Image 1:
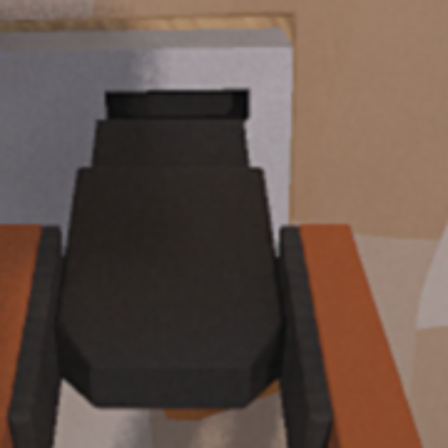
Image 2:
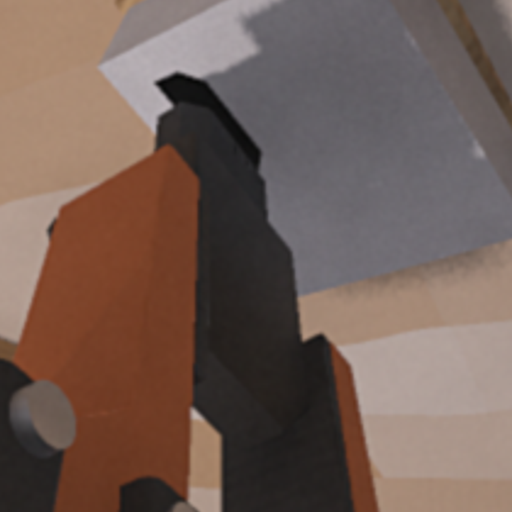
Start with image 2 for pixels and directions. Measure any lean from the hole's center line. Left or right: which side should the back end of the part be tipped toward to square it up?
Left
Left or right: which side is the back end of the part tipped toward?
Right
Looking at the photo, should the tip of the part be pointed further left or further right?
It should be pointed further right.
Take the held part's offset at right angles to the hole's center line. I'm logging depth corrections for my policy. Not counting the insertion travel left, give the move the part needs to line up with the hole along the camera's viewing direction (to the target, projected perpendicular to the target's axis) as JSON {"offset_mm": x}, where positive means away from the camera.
{"offset_mm": 0.8}
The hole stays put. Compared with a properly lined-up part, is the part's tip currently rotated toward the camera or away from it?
The tip is rotated 13° away from the camera.
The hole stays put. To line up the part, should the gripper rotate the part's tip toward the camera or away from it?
Rotate the tip 13° toward the camera.
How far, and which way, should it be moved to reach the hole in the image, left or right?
2.2 mm left
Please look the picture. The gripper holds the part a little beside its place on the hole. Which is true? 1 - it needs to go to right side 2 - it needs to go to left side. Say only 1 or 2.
2
